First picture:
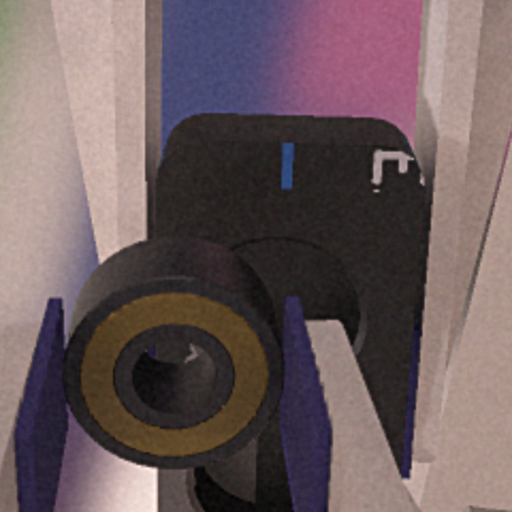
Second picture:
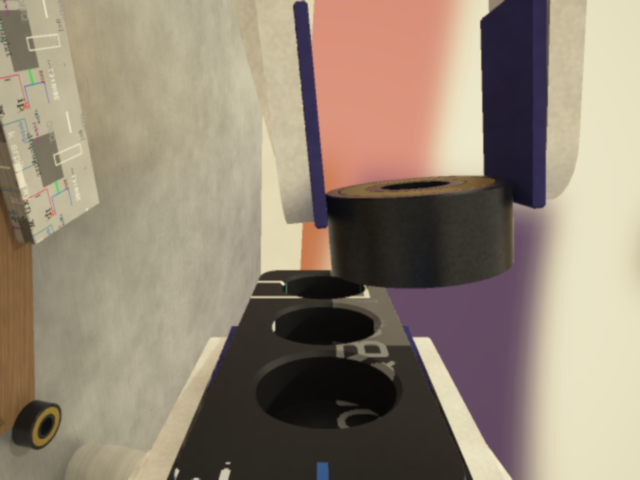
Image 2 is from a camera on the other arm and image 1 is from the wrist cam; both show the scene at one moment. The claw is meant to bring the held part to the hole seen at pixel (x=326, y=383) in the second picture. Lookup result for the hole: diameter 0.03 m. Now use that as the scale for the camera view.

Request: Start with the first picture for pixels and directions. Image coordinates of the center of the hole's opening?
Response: (276, 319)
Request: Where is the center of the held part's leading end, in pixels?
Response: (174, 329)
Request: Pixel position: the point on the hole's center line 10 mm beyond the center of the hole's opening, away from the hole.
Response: (276, 347)
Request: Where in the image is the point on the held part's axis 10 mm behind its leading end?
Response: (174, 366)
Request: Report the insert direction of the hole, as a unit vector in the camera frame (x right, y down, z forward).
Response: [0.06, -0.32, 0.95]
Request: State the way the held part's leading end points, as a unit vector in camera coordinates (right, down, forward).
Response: [-0.04, -0.33, 0.94]
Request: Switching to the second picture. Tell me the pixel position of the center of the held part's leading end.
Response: (418, 261)
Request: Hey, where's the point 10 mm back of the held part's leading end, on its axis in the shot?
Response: (415, 202)
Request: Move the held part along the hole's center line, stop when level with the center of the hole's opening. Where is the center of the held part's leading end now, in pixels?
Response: (411, 422)
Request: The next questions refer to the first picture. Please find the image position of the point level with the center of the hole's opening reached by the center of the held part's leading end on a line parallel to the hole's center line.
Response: (190, 243)
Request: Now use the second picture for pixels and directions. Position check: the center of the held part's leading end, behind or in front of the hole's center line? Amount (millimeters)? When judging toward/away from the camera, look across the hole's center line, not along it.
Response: In front, 12.5 mm
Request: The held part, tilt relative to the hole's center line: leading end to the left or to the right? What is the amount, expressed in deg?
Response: Right, 5°
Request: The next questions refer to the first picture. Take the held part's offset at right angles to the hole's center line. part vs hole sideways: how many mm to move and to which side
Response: 16.3 mm, right
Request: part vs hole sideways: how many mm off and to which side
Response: 16.3 mm, left
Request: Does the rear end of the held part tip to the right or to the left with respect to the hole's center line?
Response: Right
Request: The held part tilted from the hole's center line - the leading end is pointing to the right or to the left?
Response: Left
